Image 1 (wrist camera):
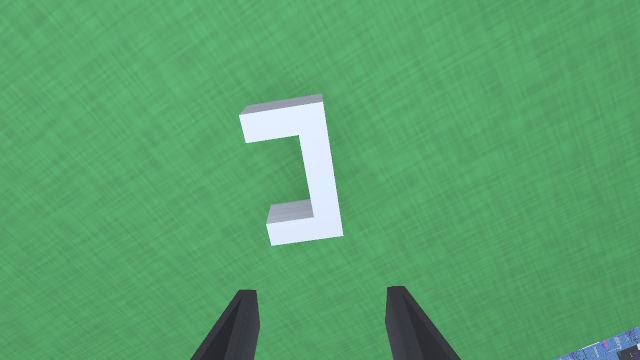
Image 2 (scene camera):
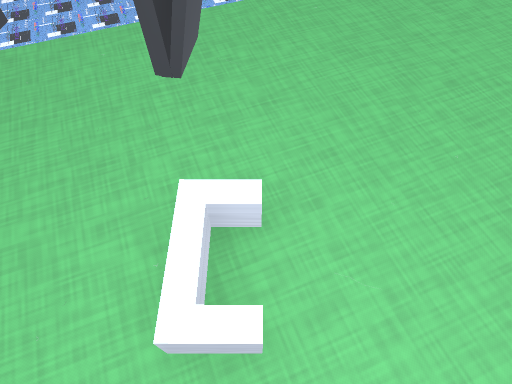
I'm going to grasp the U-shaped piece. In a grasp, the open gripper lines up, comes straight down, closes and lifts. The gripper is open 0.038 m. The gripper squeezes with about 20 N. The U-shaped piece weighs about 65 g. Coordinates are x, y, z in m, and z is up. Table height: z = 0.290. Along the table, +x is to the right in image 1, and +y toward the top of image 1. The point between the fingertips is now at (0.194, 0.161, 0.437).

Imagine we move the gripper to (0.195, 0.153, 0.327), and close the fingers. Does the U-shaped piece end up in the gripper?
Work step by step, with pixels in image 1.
Open fingertips: (289, 184) and (353, 183)
Their height above the table: 0.037 m
Way in: clear.
Between the pads: nothing. They close 0.010 m short of it.
Answer: No

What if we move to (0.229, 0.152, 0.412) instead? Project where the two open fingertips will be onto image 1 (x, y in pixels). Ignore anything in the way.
(364, 276) and (465, 274)

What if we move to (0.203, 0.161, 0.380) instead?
(299, 215) and (384, 213)
